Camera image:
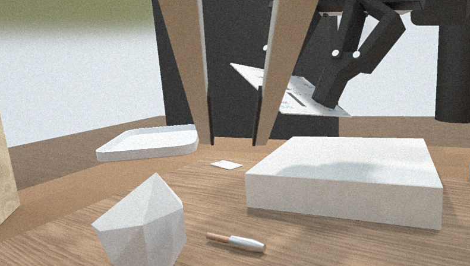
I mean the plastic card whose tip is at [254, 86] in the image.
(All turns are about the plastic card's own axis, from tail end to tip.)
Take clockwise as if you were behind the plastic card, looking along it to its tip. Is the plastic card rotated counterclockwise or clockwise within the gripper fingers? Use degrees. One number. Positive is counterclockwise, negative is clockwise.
+26
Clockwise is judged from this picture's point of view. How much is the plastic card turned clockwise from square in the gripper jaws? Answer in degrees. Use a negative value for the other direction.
+26
